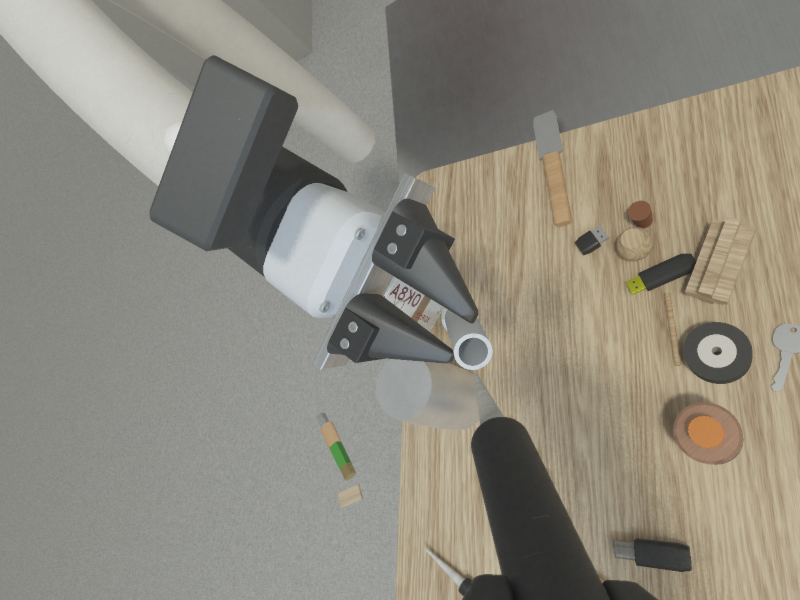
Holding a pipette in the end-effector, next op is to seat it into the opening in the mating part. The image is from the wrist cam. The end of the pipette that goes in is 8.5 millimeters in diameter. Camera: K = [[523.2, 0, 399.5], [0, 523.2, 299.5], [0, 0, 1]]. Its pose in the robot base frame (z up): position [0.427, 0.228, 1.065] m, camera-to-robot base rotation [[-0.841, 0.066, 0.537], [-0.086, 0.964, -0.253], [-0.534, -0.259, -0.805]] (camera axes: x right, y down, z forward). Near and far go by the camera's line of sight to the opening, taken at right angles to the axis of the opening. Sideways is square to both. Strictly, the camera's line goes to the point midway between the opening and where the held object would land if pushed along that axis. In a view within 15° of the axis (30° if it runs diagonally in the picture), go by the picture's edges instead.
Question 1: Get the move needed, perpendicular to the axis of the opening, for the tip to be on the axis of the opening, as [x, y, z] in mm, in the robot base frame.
[-1.7, -0.8, -0.6]
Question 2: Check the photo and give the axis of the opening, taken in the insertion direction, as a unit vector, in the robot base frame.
[0.50, -0.47, -0.73]
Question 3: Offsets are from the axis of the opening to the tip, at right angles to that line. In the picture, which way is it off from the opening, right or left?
left
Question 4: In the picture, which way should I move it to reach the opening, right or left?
right
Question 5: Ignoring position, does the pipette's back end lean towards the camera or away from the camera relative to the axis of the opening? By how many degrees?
1 deg towards
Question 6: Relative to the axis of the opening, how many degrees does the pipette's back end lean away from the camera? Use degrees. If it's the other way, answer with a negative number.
-1
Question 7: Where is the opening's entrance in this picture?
(473, 351)
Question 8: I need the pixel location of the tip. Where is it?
(476, 375)
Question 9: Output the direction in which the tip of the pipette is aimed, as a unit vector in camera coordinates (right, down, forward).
[0.01, -0.22, 0.98]
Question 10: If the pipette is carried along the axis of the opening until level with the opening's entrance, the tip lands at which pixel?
(468, 353)
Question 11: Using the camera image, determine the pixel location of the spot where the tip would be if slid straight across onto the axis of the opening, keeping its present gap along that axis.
(481, 373)
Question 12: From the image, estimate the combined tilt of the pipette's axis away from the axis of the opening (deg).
1
